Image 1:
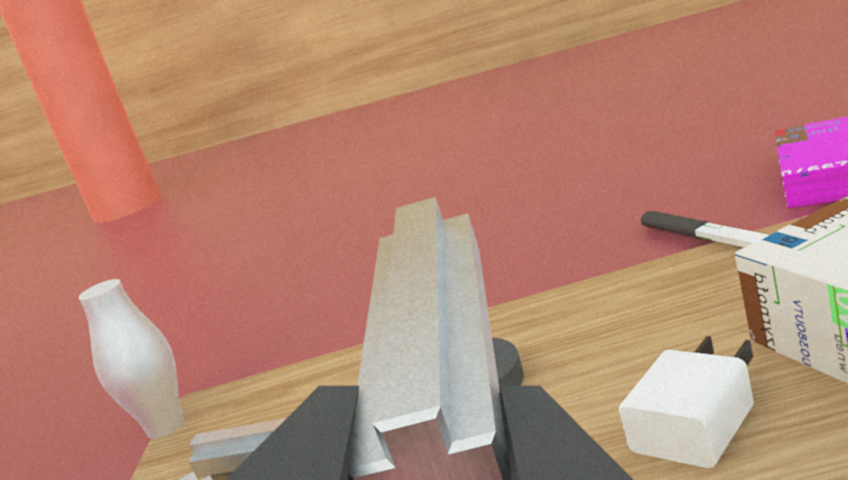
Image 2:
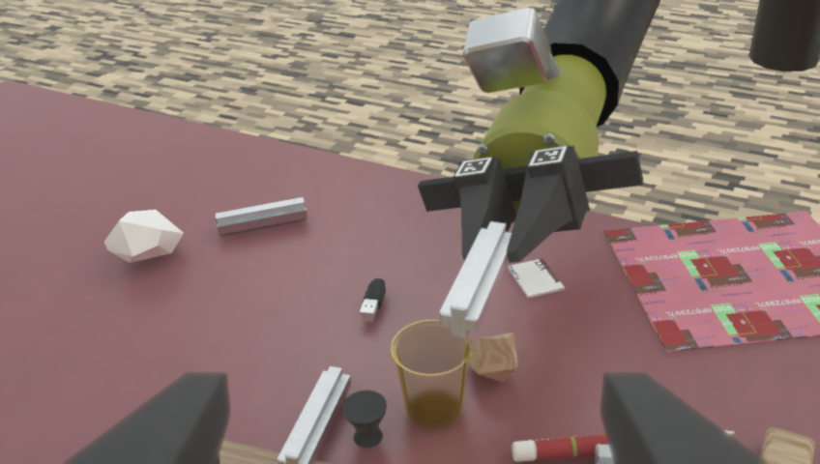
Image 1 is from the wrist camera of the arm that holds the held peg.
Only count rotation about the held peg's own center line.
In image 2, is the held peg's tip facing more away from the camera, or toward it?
Toward
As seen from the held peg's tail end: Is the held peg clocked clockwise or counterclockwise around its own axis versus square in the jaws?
Counterclockwise
